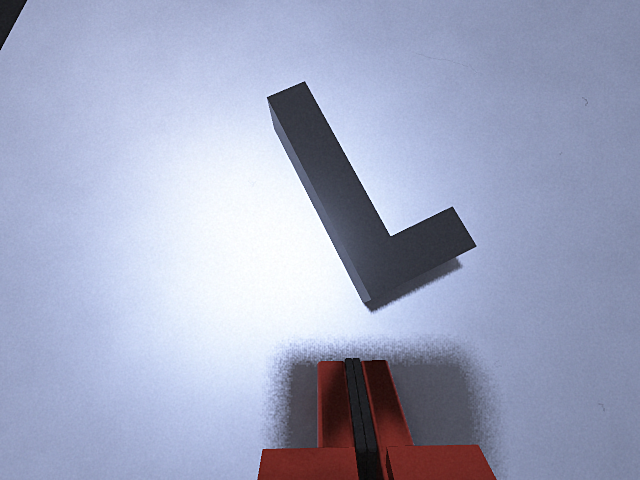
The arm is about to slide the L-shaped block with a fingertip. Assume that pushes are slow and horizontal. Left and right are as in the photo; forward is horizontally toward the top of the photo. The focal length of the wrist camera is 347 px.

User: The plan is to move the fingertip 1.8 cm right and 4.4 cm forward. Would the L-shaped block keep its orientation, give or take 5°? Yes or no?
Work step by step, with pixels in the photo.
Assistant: The push goes from [351, 388] to [399, 253].
In the photo, it goes mostly up.
The center of mass is at [354, 205].
The push's line passes right of the center of mass.
Pushing up, right of the center of mass, turns it counterclockwise.
Answer: No
